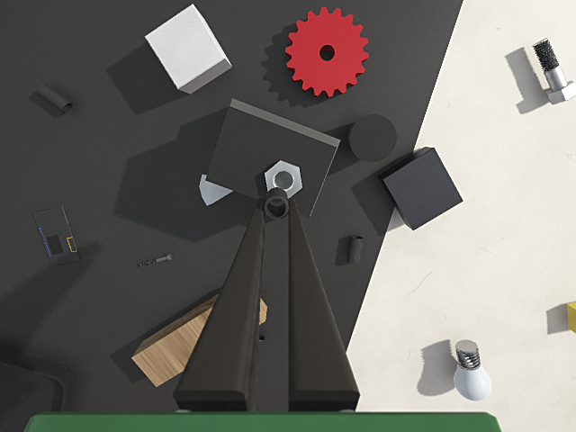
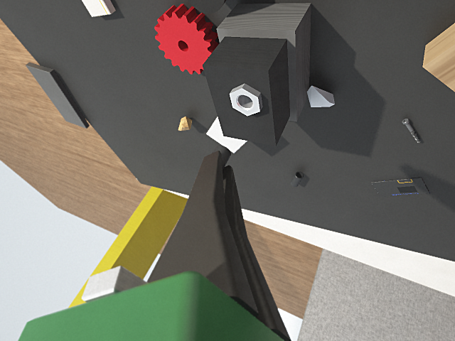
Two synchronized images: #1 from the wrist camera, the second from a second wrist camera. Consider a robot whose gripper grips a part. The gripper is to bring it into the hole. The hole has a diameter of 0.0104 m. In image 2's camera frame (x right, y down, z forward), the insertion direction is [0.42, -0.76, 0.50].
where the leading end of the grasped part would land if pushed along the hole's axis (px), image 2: (249, 105)
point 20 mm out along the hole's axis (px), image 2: (231, 124)
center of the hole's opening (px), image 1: (283, 180)
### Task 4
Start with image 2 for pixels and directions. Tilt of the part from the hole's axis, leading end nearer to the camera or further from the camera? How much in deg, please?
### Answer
2° further
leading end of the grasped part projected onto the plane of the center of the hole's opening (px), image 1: (278, 185)
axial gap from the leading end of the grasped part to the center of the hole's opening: 39.7 mm
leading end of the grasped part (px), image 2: (223, 151)
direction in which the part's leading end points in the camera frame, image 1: [-0.02, -0.25, 0.97]
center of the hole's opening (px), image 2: (244, 102)
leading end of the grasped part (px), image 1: (276, 198)
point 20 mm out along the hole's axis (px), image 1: (283, 186)
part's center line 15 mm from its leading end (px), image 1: (276, 205)
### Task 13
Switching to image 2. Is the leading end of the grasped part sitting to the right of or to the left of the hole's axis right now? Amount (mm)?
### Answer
3.6 mm right
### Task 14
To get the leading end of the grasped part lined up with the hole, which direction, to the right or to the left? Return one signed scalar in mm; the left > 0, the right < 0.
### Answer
3.6
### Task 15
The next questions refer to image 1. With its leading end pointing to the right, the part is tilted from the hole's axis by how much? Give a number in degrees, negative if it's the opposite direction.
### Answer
-1
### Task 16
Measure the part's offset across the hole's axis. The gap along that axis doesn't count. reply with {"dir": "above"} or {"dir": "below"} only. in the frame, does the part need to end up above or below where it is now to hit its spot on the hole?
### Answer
{"dir": "above"}
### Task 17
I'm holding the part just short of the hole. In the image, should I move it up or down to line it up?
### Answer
up
